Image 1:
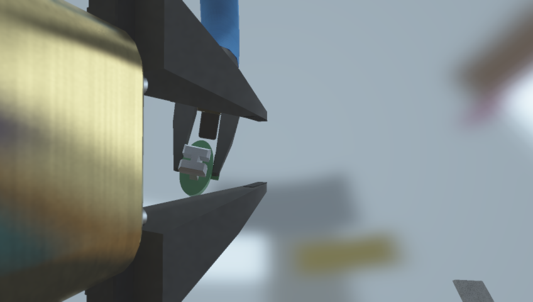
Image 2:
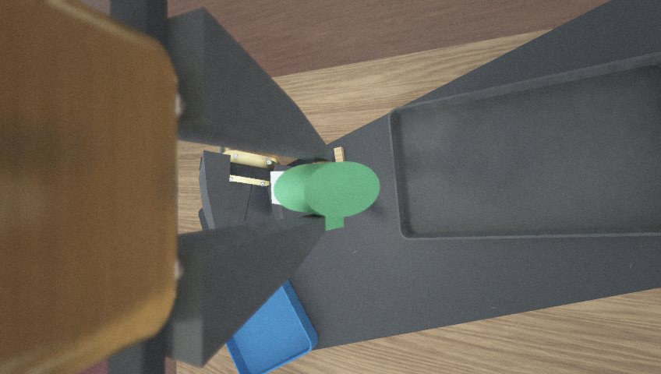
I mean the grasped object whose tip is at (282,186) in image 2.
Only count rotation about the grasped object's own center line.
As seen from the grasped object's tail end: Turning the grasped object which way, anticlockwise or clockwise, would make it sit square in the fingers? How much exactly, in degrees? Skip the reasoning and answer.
clockwise, 4°
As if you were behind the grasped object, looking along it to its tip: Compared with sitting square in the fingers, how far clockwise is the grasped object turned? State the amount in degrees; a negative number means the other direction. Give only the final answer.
-4
